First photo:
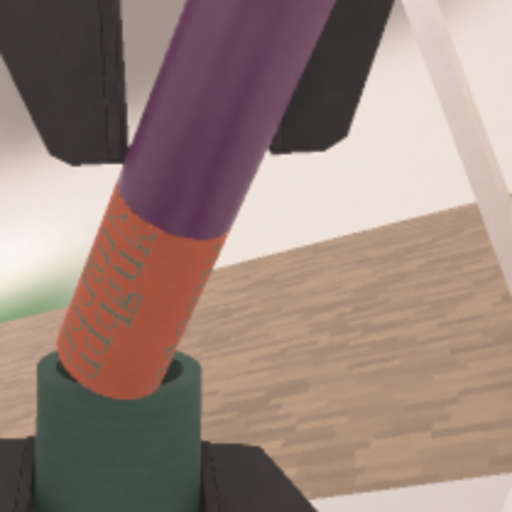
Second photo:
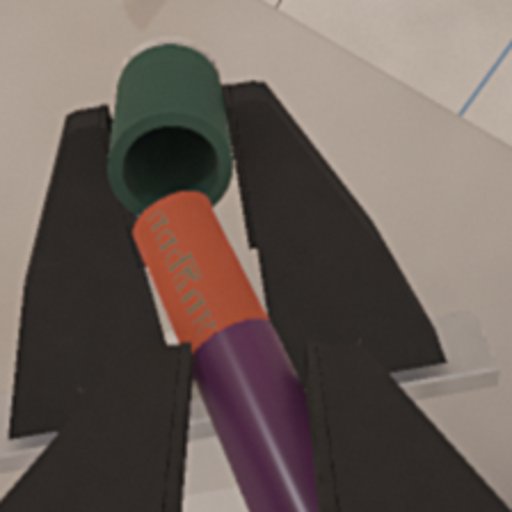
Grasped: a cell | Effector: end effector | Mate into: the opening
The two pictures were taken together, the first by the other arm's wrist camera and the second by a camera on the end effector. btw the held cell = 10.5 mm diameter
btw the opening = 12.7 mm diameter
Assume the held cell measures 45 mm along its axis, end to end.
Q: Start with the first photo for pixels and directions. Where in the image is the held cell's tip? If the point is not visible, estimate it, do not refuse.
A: (109, 357)
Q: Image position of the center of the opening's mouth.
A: (119, 366)
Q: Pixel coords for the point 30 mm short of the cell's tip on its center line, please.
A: (224, 83)
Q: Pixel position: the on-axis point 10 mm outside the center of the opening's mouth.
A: (121, 265)
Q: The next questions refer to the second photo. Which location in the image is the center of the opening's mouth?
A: (171, 169)
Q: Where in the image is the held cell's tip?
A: (170, 216)
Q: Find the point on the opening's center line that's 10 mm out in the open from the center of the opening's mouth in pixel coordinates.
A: (171, 214)
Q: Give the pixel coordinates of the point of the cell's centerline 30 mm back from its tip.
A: (277, 448)
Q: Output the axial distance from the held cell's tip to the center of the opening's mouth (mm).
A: 2.5 mm
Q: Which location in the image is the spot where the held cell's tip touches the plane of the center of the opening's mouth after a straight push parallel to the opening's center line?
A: (170, 205)
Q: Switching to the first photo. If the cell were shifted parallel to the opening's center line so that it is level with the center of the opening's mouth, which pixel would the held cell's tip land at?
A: (109, 385)
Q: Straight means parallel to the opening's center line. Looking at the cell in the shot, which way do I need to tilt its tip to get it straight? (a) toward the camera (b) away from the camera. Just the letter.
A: a
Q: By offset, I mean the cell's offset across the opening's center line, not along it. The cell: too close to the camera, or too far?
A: Too close
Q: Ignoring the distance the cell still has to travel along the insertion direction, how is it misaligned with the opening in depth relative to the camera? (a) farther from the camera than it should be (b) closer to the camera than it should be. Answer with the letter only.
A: b
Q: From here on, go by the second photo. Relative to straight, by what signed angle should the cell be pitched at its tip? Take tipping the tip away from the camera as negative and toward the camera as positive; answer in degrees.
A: -23°
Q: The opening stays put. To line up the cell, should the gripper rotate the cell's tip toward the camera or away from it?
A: Rotate the tip 23° away from the camera.
